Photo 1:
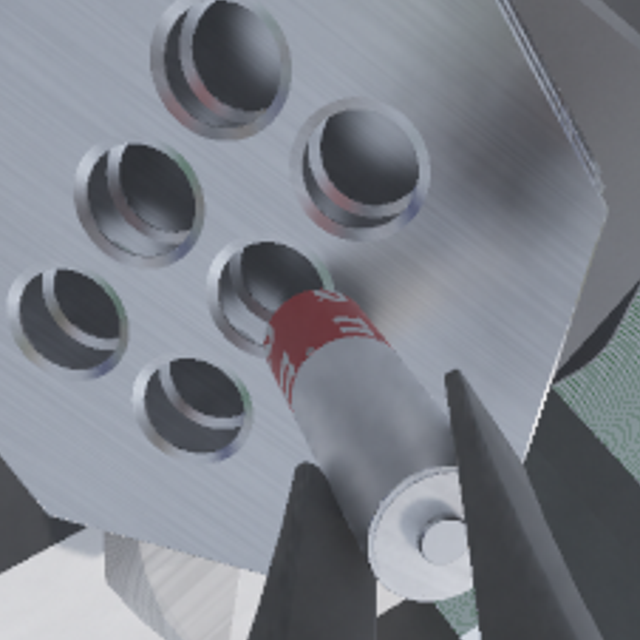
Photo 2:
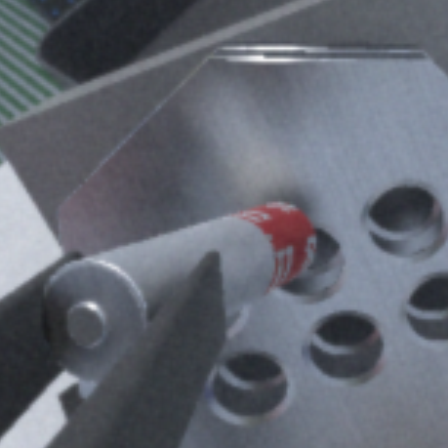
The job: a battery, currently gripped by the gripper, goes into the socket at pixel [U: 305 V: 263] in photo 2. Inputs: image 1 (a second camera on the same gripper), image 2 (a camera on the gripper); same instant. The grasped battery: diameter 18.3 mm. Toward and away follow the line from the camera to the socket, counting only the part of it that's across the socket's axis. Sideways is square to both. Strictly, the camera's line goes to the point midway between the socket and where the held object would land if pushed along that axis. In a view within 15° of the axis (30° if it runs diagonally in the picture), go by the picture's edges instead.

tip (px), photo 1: [317, 341]
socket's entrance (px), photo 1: [270, 297]
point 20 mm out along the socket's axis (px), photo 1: [241, 339]
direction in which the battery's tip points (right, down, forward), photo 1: [-0.27, -0.43, 0.86]
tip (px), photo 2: [279, 241]
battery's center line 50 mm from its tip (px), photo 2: [153, 295]
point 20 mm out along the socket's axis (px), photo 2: [302, 302]
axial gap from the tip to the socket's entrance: 0.0069 m
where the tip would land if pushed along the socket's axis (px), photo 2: [281, 229]
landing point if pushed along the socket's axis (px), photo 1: [324, 327]
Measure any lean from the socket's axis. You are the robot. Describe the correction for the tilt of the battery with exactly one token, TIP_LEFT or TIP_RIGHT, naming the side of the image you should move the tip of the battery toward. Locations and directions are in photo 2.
TIP_LEFT
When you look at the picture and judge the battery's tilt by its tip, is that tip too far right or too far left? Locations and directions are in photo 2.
The tip is too far right.
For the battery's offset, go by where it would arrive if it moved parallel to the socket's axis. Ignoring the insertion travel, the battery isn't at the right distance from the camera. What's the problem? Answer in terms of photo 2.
It's too close to the camera.
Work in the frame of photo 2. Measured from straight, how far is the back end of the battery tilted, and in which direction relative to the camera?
10°, toward the camera
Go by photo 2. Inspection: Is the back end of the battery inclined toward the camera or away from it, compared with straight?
The back end is inclined 10° toward the camera.
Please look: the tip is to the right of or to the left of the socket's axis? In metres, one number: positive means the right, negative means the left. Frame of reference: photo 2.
-0.0065
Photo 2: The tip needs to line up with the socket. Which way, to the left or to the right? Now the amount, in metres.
right, 0.0065 m
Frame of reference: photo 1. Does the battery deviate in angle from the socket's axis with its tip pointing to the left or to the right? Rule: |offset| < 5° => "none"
left
